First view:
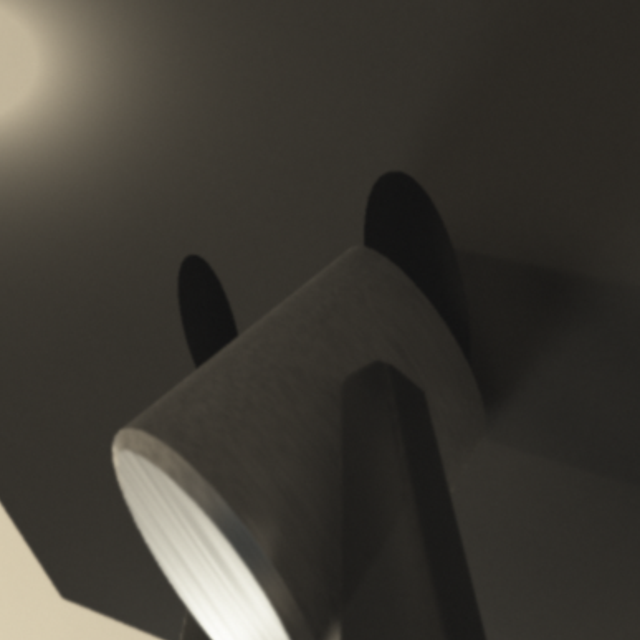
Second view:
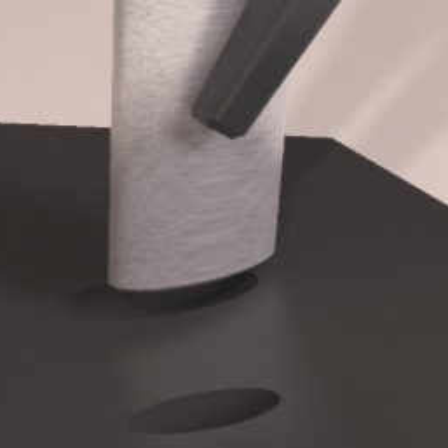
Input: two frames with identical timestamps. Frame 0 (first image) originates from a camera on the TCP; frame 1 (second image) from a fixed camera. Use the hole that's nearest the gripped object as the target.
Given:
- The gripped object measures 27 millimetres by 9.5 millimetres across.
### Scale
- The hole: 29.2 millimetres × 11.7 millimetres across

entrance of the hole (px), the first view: (416, 294)
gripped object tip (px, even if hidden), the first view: (417, 343)
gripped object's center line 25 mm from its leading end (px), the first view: (340, 435)
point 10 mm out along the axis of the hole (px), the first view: (385, 313)
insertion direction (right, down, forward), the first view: [0.44, -0.27, 0.85]
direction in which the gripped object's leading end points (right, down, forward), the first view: [0.40, -0.39, 0.83]
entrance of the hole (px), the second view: (159, 293)
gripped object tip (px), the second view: (193, 271)
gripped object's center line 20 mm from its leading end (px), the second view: (200, 143)
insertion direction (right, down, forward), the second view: [-0.01, 0.77, 0.63]
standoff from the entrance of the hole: 2.8 mm
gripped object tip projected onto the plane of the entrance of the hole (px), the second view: (194, 288)
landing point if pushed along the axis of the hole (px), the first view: (425, 337)
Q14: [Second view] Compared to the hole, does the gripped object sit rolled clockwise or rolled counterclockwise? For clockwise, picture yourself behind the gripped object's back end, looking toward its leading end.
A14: counterclockwise
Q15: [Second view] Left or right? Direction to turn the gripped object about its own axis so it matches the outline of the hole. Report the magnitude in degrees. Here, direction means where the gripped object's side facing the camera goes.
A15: 19 degrees left
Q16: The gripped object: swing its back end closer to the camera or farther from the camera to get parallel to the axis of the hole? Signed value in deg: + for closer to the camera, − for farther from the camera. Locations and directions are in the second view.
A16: +2
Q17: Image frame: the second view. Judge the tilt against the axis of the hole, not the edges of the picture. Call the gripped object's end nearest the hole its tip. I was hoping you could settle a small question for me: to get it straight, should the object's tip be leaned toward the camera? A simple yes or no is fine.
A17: No
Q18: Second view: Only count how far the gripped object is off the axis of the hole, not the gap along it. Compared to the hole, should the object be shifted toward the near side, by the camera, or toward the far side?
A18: Toward the near side, 0.8 mm.
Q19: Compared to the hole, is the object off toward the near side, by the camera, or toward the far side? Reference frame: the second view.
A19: Toward the far side, 0.8 mm.
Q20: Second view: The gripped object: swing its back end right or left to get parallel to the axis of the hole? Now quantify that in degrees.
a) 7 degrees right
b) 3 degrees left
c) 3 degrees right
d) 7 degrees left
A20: d
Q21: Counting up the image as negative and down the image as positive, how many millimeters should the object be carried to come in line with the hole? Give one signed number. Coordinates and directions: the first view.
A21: -5.0 mm
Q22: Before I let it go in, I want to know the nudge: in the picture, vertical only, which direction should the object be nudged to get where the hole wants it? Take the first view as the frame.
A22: Up
